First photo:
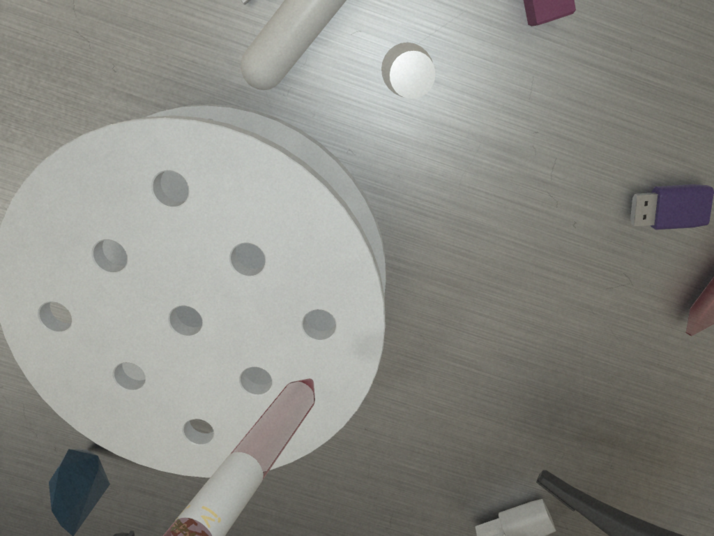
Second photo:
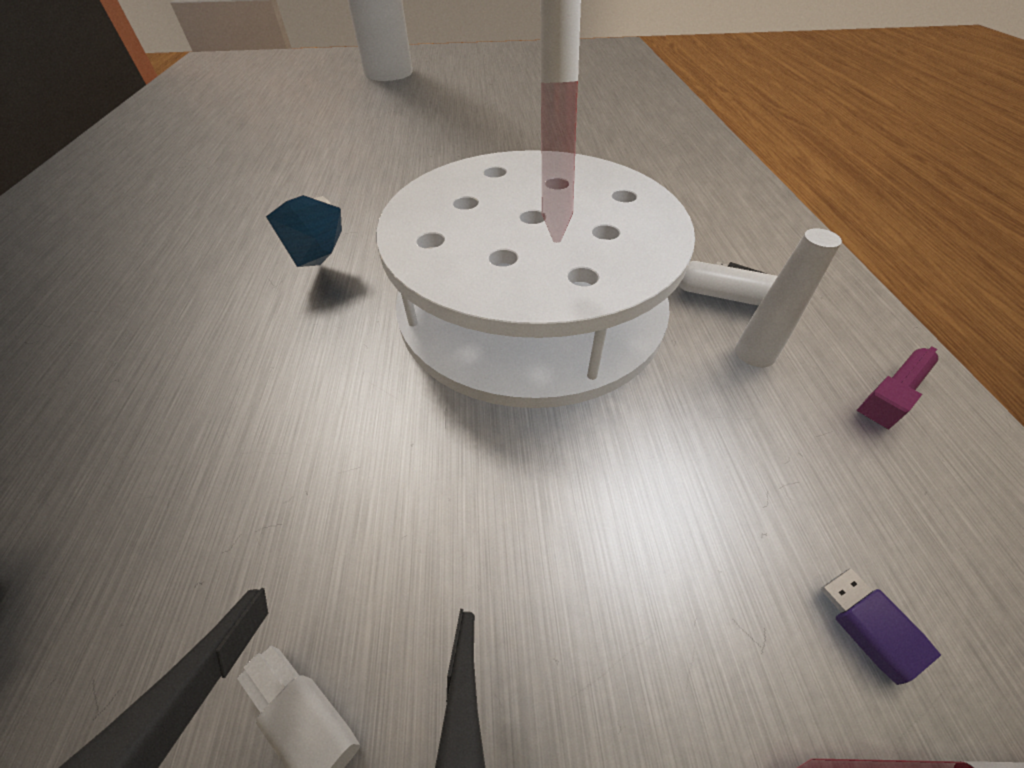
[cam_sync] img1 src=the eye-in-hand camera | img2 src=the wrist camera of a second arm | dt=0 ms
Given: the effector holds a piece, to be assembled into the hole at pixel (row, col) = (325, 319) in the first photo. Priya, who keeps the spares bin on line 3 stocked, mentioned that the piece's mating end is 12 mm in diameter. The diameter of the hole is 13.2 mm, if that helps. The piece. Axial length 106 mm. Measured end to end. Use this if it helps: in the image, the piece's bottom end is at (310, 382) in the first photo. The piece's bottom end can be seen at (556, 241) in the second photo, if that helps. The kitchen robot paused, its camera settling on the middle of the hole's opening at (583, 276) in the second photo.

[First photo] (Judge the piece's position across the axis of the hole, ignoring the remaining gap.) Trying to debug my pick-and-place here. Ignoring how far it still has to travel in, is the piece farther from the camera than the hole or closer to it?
Farther

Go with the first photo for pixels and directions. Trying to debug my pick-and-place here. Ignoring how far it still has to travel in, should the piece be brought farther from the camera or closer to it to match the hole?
Closer

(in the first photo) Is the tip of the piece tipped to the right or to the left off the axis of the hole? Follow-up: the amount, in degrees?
14° right

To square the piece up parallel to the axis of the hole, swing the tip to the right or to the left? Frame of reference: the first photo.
left
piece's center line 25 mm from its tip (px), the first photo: (282, 418)
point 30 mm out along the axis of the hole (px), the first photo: (309, 365)
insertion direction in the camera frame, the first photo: [0.05, -0.36, 0.93]
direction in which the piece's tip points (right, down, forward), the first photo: [0.28, -0.29, 0.91]
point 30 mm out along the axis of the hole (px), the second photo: (591, 211)
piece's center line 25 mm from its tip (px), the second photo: (557, 172)
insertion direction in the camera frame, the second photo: [0.01, 0.64, 0.77]
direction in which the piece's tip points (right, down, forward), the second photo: [0.05, 0.80, 0.59]
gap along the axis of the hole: 19.5 mm
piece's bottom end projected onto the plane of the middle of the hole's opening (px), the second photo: (553, 281)
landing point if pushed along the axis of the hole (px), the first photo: (316, 355)
